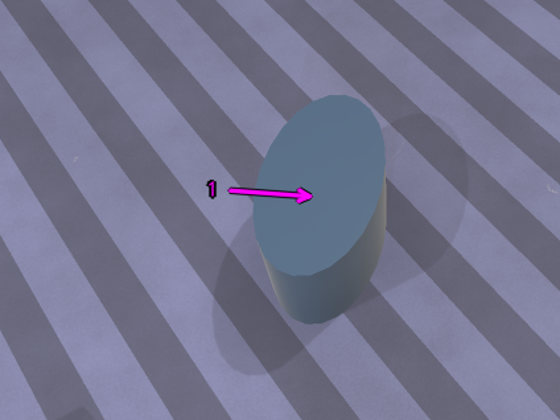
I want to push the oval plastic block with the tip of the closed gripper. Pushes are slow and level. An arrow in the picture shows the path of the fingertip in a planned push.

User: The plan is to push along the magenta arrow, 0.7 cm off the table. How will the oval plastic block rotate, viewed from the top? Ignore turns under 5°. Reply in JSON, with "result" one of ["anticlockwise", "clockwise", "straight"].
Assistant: {"result": "clockwise"}
